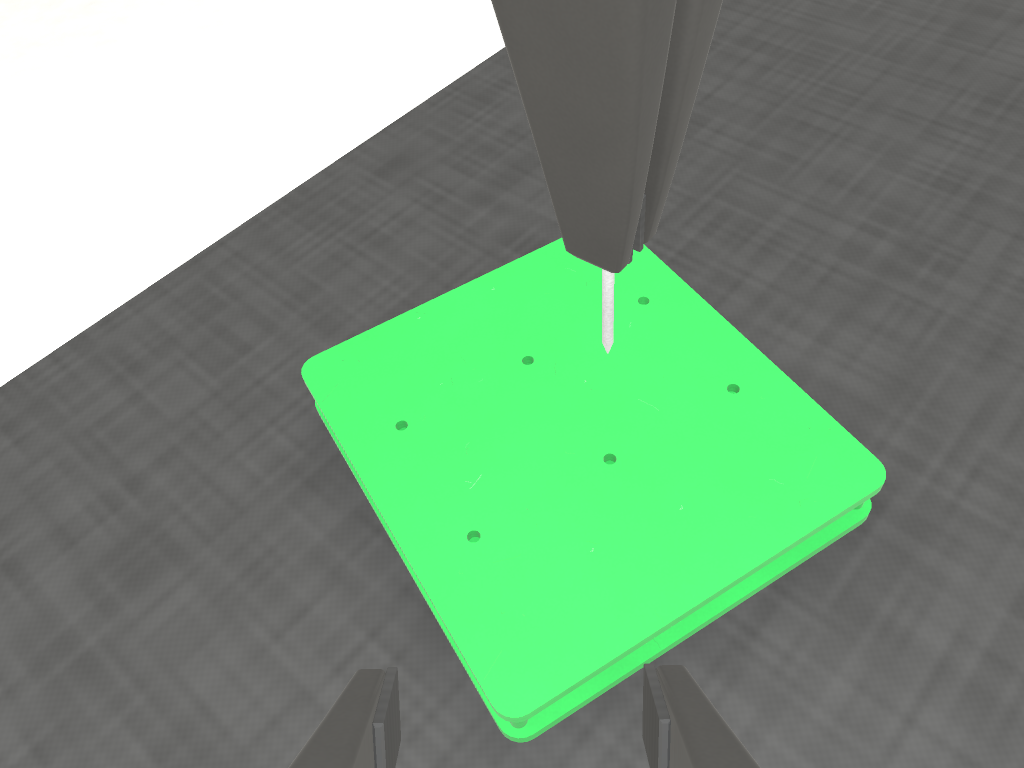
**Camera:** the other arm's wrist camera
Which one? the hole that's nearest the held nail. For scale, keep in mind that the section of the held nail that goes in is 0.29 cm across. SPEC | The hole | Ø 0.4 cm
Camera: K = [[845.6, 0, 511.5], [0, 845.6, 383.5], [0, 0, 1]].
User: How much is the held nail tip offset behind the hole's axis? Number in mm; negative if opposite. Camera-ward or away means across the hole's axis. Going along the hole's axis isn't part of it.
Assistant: 4.2
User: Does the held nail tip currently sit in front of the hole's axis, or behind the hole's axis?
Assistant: Behind
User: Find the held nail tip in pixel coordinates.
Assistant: x=607, y=352
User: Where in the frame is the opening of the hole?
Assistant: x=609, y=459
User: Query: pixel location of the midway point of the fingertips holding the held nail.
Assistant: x=610, y=246
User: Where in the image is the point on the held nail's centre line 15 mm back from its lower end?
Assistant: x=607, y=313
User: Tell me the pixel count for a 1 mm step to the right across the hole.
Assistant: 3.3
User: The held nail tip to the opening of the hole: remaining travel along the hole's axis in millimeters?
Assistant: 44.3 mm
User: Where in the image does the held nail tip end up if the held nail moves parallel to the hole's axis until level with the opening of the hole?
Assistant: x=607, y=447
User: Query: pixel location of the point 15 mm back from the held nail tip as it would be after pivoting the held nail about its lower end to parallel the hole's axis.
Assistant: x=607, y=313
